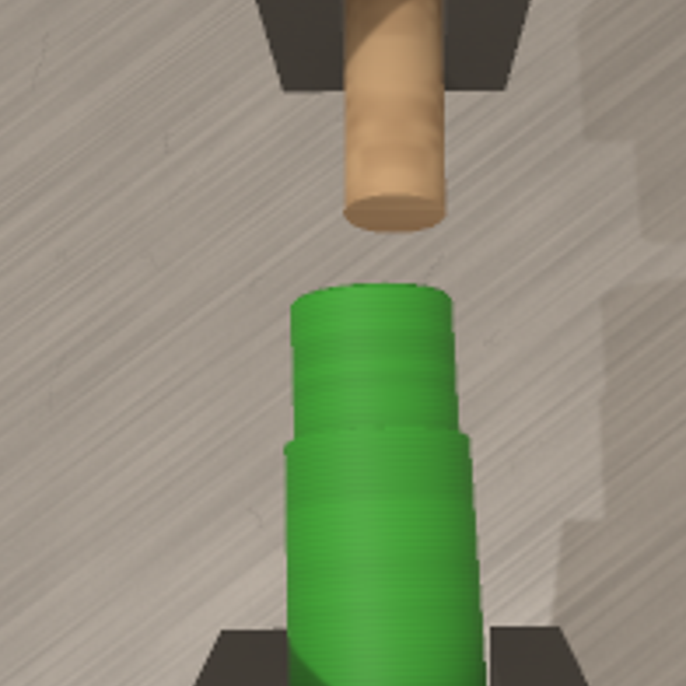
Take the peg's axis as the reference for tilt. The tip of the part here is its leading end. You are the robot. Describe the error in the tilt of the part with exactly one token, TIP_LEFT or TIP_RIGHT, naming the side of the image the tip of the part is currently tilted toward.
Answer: TIP_LEFT

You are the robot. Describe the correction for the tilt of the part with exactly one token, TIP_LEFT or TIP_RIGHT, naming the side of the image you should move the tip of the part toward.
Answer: TIP_RIGHT

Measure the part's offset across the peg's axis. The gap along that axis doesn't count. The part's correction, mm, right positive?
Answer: 2 mm

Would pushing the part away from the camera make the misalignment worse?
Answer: Yes

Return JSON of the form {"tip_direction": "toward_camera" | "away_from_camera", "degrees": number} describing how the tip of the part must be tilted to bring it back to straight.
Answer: {"tip_direction": "away_from_camera", "degrees": 7}

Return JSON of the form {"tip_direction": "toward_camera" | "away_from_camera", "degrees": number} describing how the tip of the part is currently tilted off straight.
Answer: {"tip_direction": "toward_camera", "degrees": 7}
